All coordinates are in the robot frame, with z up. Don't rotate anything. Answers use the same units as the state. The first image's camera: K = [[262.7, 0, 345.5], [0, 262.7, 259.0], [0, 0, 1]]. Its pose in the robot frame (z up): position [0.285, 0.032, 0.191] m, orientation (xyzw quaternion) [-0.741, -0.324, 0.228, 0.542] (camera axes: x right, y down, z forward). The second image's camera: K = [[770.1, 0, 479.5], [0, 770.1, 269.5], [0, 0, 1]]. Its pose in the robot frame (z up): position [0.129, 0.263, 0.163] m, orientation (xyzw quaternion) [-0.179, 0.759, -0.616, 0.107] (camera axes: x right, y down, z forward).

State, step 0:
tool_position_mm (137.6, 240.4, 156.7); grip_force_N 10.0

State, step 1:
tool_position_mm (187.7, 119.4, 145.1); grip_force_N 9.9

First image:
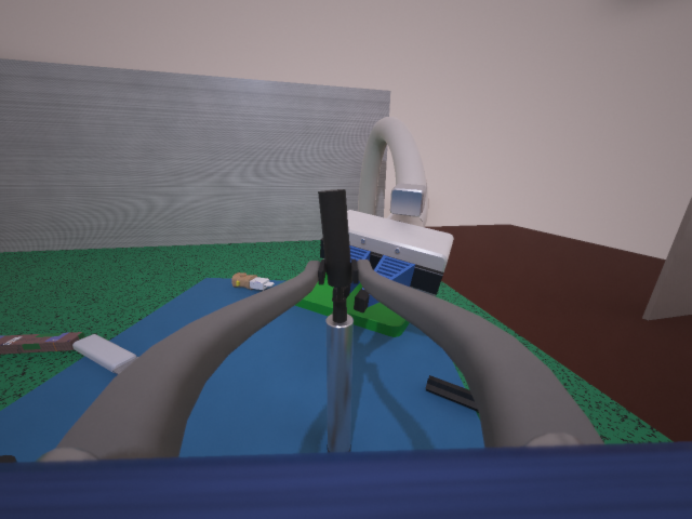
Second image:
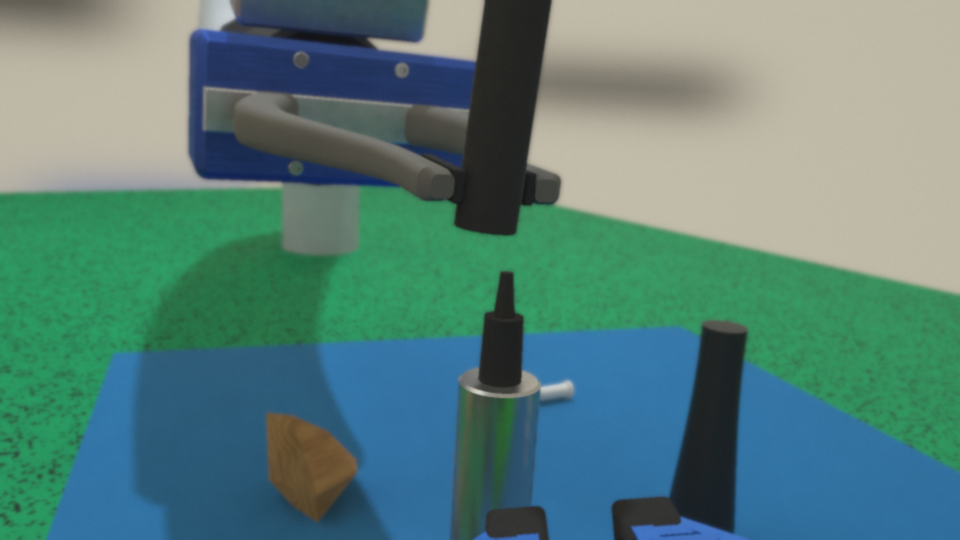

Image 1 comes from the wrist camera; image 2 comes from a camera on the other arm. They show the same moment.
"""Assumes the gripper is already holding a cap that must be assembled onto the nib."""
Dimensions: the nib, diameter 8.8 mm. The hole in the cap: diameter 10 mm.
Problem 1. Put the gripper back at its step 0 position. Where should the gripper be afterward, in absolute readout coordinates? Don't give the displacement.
(137.6, 240.4, 156.7)

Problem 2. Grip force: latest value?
9.9 N

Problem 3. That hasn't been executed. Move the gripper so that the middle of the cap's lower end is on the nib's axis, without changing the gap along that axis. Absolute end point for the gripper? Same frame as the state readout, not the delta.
(179.3, 126.9, 145.1)
